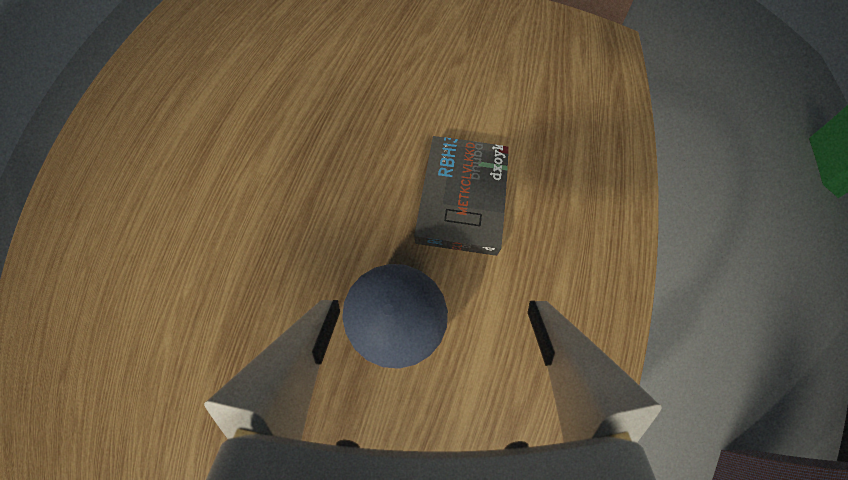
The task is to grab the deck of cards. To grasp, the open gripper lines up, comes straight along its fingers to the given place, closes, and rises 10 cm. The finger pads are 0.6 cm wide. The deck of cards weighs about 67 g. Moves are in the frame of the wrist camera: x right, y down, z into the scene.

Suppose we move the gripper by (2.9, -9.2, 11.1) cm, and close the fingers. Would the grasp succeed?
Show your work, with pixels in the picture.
Open fingertips: (418, 147) and (517, 149)
Their height above the table: 2.9 cm
Way in: clear.
Between the pads: nothing. They close 1.4 cm to the side of it.
Answer: No.

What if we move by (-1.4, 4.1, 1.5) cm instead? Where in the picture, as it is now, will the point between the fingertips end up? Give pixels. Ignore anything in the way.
(401, 390)

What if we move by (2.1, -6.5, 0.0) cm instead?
(488, 137)

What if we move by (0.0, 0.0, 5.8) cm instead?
(430, 286)

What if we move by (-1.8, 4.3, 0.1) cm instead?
(390, 406)
